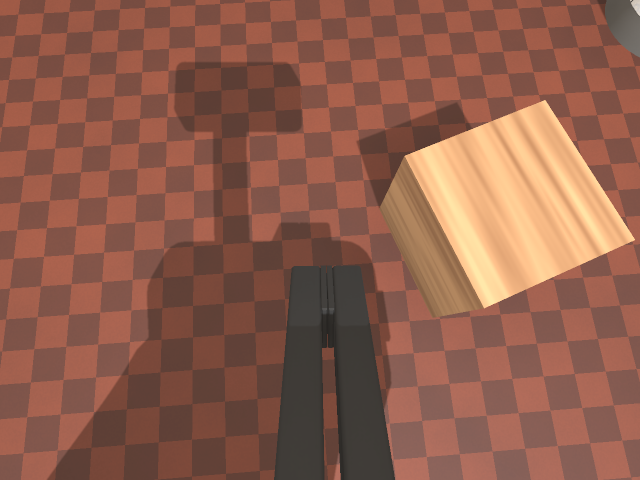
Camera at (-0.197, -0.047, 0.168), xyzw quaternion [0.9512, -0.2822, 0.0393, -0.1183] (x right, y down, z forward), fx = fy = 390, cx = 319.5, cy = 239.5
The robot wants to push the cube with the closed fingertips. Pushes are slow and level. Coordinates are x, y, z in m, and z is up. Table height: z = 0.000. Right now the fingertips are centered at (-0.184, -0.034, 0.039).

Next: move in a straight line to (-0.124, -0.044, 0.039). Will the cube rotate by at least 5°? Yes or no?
No

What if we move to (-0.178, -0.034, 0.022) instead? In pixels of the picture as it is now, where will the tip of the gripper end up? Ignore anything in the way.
(338, 281)

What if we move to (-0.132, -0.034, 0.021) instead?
(434, 218)

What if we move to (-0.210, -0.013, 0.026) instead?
(234, 280)
